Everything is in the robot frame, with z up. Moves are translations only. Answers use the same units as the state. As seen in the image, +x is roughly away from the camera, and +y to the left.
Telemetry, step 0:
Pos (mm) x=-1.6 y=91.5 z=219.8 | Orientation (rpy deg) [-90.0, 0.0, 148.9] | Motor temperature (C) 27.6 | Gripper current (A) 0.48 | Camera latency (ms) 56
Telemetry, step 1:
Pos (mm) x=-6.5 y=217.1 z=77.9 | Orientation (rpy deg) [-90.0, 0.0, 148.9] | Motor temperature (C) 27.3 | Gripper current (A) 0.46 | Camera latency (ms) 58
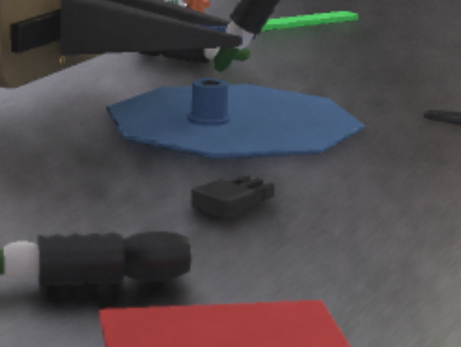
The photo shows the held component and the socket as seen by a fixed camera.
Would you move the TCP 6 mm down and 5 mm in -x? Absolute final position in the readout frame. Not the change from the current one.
x=-11.5 y=217.1 z=71.9
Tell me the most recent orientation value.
[-90.0, 0.0, 148.9]
